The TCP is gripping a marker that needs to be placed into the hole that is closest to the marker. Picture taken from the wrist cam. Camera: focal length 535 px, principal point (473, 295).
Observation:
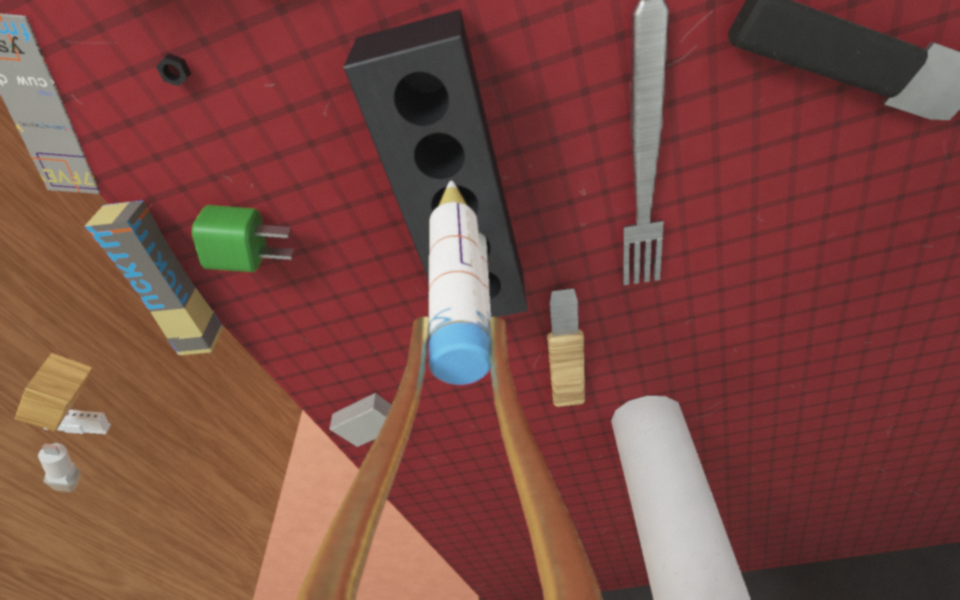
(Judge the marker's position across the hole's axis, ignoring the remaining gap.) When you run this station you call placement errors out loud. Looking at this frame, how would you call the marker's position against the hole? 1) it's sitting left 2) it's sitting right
2
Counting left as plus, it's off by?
-4.9 mm
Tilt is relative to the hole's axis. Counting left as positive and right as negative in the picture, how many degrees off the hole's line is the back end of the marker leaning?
-2.2°
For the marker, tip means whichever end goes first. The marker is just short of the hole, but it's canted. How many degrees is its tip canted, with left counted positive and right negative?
+2.2°
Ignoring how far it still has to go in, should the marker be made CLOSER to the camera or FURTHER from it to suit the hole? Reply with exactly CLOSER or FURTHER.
CLOSER
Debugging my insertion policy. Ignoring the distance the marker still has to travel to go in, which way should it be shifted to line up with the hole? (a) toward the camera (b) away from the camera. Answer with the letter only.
a
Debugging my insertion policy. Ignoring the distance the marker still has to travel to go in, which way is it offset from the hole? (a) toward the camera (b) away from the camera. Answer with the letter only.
b
